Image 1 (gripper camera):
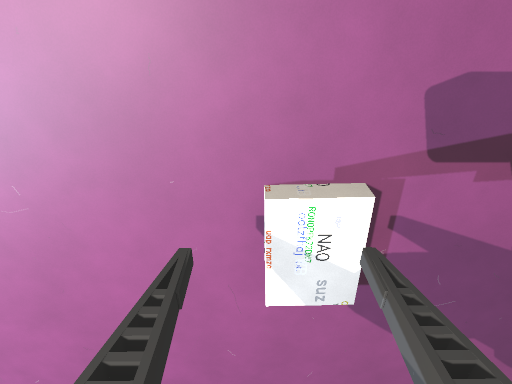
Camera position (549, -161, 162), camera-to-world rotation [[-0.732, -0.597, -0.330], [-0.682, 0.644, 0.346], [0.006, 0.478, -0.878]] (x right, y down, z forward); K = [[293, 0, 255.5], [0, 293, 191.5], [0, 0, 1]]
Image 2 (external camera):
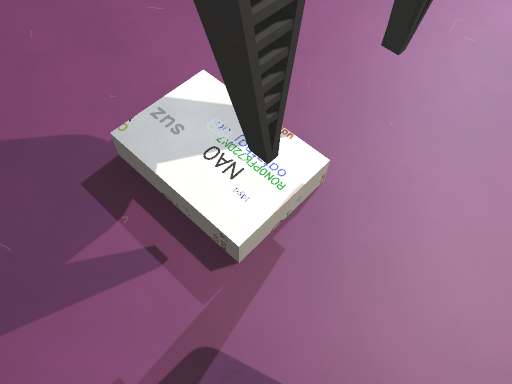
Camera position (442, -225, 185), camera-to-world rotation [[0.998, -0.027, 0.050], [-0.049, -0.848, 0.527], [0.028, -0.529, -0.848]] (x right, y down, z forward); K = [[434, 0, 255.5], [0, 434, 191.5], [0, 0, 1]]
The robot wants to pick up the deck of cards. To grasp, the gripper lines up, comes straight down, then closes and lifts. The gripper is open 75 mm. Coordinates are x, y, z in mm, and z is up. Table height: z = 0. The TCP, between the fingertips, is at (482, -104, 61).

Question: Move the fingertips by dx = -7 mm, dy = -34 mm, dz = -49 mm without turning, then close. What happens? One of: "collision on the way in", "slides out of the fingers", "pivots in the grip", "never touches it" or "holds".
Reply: never touches it

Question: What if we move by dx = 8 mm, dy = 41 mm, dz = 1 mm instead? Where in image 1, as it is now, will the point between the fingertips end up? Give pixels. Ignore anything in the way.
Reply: (205, 295)

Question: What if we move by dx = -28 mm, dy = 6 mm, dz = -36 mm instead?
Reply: (299, 245)

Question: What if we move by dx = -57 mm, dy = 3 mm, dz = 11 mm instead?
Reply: (358, 336)
